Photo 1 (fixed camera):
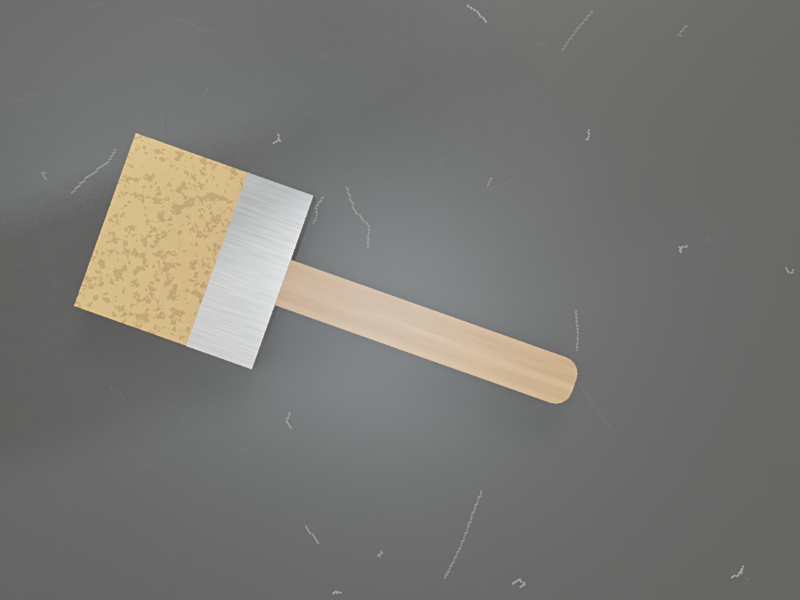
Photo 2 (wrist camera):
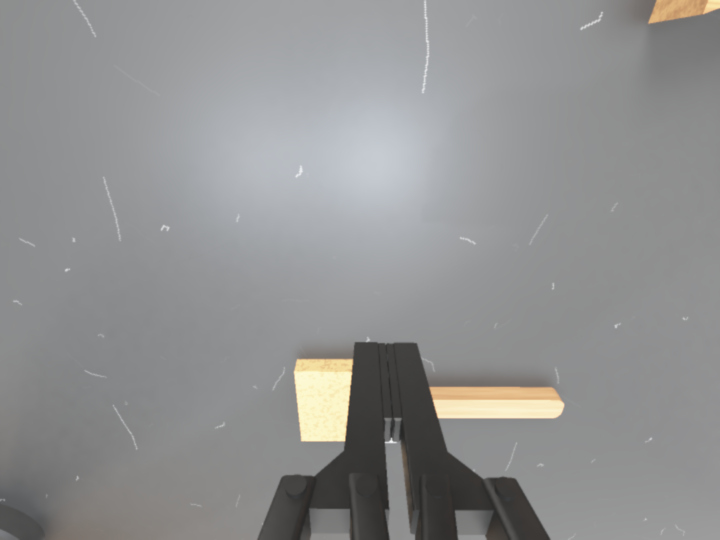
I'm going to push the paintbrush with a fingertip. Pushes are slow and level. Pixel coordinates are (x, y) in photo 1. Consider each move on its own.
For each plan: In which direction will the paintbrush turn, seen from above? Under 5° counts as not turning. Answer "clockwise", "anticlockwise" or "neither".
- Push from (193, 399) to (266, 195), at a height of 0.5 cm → clockwise
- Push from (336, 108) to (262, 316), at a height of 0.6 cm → neither
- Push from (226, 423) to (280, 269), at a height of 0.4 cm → neither
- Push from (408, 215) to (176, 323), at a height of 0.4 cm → neither
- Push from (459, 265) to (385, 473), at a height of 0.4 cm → clockwise
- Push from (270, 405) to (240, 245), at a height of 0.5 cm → clockwise
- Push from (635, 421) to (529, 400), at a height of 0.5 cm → neither
